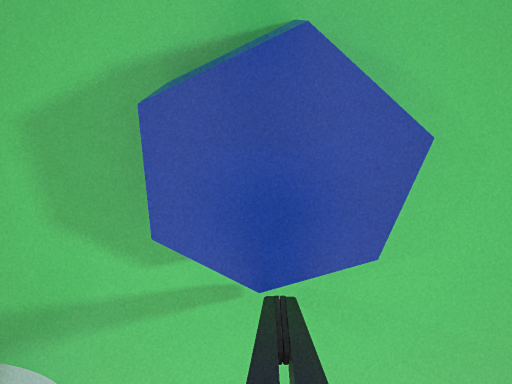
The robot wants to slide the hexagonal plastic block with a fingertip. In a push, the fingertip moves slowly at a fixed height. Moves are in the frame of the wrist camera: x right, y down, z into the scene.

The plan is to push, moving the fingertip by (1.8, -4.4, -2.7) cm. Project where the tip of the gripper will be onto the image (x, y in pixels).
(335, 207)

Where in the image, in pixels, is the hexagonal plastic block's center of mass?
(274, 174)

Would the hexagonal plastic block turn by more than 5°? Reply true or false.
true

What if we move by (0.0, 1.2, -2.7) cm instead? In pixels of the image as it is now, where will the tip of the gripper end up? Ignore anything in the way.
(285, 365)

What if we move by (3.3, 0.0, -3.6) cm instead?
(390, 344)

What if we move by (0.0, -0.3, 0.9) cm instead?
(277, 289)

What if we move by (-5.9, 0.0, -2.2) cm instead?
(125, 324)
